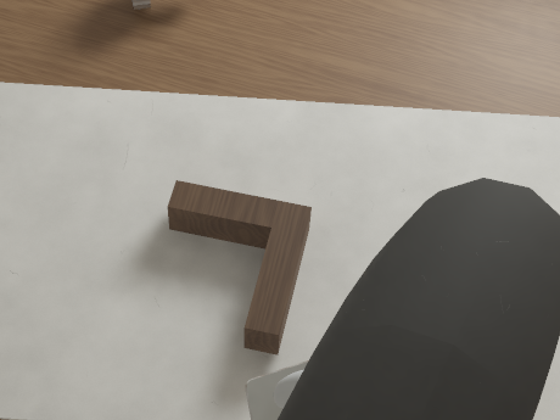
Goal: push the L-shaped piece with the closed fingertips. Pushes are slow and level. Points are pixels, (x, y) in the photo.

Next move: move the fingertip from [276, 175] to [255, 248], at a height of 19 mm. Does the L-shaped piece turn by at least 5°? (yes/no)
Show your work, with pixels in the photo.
In the photo, it goes mostly down.
The center of mass is at [255, 250].
The push's line passes through the center of mass.
Pushing down, through the center of mass, slides it with almost no turn.
Answer: no
